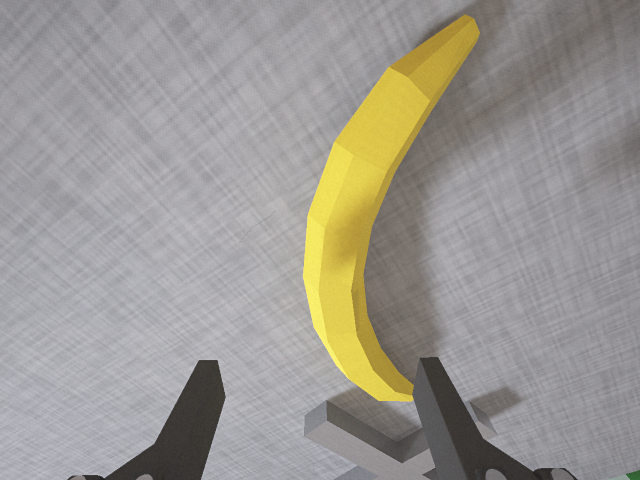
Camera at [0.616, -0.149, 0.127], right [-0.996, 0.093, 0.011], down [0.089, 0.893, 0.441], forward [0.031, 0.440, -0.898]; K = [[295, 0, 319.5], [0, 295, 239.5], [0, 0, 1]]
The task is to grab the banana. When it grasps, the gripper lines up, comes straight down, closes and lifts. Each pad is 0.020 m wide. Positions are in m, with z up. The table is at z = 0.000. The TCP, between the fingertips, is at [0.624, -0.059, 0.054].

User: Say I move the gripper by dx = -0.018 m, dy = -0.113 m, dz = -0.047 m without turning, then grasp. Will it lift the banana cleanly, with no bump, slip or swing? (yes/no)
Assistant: no

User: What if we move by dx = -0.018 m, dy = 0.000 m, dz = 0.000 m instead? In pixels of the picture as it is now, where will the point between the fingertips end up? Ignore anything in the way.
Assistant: [368, 374]

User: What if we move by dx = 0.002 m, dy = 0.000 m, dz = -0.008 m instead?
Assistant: [312, 359]
